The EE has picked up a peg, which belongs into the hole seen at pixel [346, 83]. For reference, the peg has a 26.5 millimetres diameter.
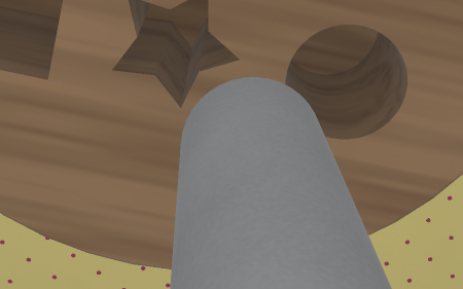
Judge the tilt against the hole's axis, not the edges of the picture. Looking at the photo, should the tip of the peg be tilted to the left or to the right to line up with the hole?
To the right.
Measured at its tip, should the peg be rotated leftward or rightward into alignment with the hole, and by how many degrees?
Rightward, 4°
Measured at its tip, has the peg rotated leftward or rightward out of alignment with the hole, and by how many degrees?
Leftward, 4°
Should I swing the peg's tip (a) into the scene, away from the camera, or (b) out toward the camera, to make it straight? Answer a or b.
b
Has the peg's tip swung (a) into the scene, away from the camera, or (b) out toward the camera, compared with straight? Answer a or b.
a
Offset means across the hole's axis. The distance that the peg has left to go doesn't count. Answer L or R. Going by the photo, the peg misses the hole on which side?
L
